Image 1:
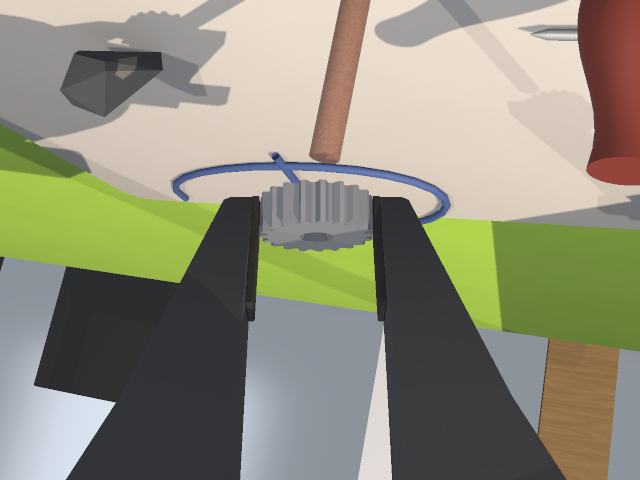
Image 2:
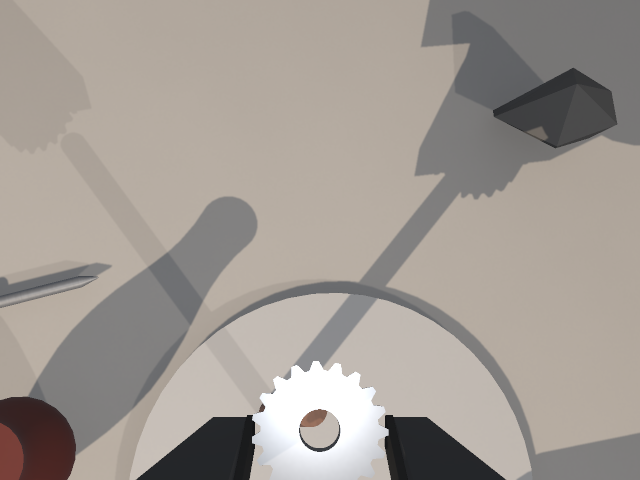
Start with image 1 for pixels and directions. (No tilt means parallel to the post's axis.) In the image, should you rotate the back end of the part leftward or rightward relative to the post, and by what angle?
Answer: Leftward, 11°
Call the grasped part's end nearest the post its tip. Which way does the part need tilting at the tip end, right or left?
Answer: Right
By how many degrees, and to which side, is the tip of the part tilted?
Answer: 11° to the left
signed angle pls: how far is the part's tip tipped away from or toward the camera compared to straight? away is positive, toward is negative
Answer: +3°
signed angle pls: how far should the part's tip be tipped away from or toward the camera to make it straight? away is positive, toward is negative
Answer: -3°
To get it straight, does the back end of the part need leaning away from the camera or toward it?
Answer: Away from the camera
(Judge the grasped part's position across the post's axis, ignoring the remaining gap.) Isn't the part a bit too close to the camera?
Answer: Yes
